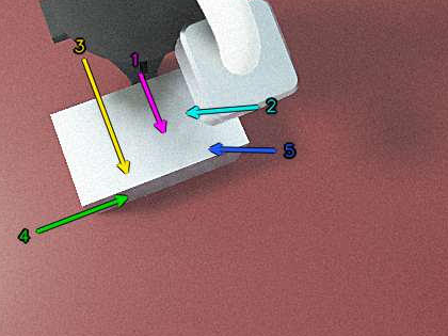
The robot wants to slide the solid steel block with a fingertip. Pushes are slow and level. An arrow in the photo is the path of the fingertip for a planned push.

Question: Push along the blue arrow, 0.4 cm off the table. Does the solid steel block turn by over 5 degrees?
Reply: No
